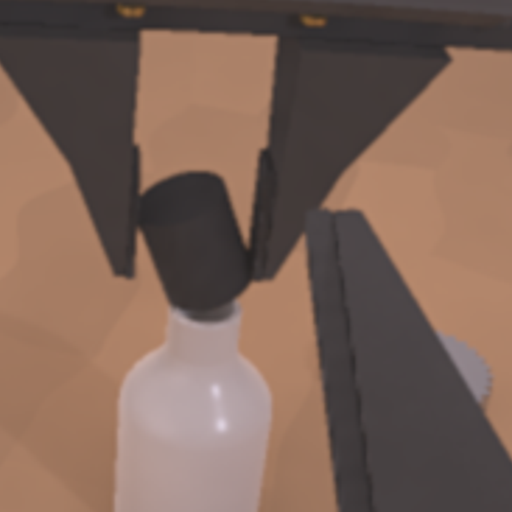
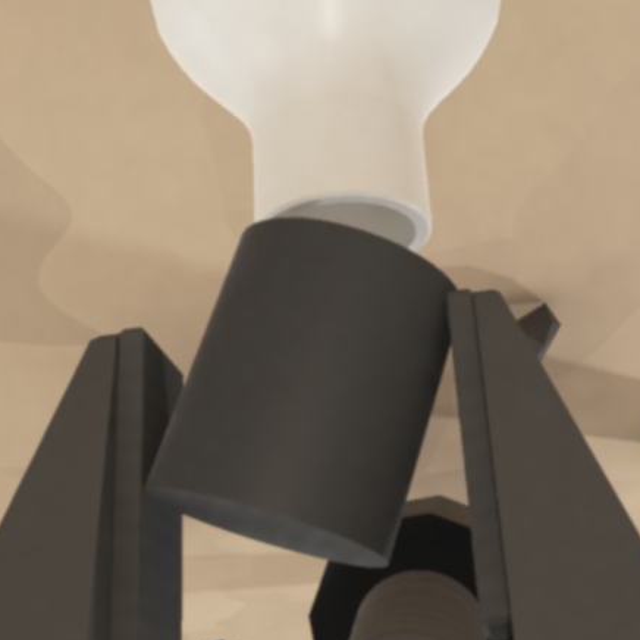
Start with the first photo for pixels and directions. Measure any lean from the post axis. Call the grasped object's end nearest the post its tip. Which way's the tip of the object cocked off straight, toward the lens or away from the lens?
Away

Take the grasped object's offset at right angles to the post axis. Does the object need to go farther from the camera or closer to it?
Closer to the camera, by 2.2 mm.

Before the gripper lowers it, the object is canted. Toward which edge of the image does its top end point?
Left

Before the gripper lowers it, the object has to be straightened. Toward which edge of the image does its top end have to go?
Right
